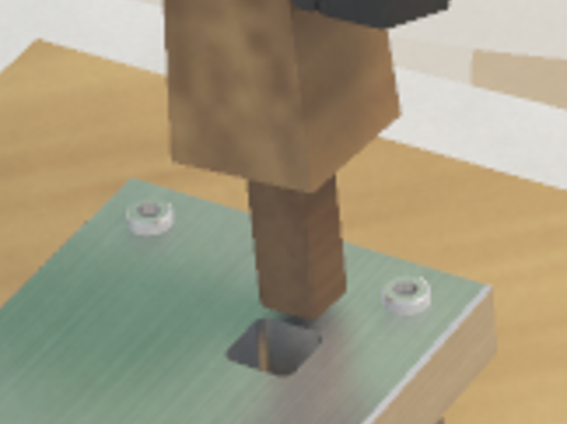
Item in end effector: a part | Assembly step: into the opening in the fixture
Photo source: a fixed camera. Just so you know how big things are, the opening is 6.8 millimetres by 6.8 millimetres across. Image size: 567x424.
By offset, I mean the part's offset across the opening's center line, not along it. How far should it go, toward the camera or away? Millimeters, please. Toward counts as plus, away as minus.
+4.7 mm

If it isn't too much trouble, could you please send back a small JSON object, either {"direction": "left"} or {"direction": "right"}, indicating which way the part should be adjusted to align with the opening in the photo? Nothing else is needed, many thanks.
{"direction": "left"}

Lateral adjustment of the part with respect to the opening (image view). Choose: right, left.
Left

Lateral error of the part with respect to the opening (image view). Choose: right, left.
Right

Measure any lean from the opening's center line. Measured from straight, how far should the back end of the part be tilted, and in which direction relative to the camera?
7°, toward the camera

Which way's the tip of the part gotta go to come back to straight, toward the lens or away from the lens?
Away

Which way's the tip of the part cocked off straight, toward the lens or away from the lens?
Toward
